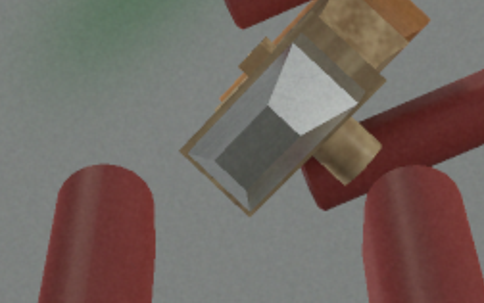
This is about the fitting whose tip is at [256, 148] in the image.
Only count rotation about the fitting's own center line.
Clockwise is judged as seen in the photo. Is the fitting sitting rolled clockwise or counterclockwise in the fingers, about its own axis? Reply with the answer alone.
counterclockwise
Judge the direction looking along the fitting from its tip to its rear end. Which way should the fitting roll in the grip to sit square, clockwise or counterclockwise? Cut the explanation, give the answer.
clockwise
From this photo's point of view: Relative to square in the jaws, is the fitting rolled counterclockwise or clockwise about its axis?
counterclockwise
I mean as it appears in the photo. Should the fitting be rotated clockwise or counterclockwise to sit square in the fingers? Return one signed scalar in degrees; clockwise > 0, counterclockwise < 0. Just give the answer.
24
